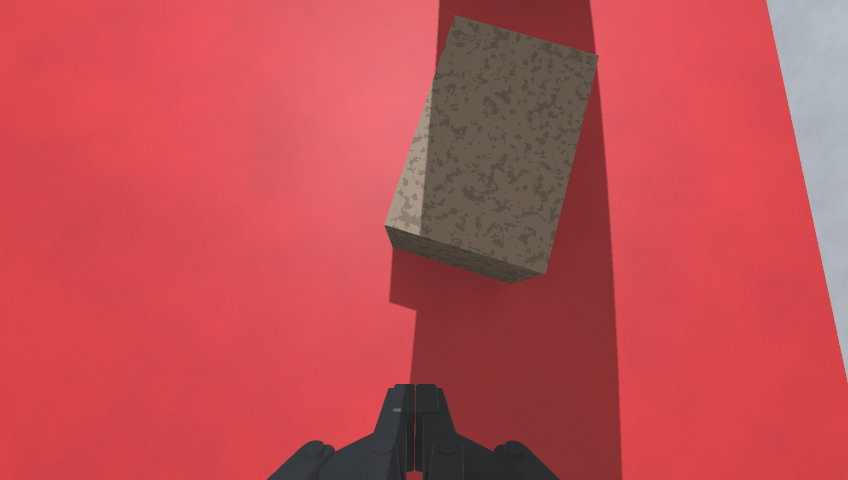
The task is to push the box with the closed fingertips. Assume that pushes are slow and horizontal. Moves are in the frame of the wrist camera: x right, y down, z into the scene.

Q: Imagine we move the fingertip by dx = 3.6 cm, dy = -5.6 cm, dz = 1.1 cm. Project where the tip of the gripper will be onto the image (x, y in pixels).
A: (521, 231)

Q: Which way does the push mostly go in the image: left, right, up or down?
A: up

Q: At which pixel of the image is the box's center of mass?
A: (485, 161)

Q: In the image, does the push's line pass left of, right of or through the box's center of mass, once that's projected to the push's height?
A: Right of it

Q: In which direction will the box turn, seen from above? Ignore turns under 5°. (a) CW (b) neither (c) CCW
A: c

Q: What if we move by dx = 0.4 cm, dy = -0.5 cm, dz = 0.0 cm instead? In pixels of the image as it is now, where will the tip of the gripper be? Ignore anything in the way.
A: (427, 393)

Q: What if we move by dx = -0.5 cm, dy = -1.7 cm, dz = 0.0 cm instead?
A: (398, 357)
